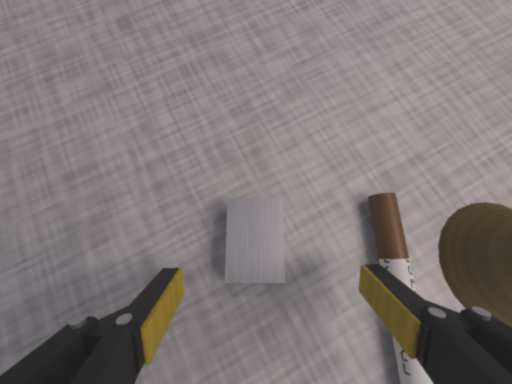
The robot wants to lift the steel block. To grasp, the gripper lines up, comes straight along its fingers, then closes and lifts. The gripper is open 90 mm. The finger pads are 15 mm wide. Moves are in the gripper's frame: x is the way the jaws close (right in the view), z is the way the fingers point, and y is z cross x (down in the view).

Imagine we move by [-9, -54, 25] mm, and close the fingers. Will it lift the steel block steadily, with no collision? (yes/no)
no

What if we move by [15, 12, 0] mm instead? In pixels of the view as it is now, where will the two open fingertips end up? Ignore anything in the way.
[215, 301] and [386, 298]

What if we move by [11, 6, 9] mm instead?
[208, 280] and [369, 277]
